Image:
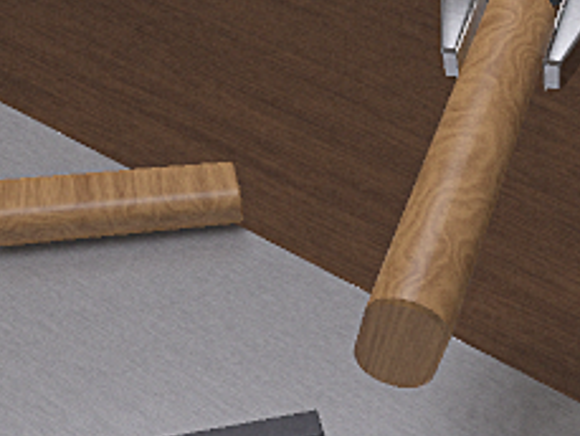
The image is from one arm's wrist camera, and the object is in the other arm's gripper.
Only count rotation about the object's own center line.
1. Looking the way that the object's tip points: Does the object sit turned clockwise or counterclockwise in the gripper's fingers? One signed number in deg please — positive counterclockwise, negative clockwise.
20

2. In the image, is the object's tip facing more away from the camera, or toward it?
toward
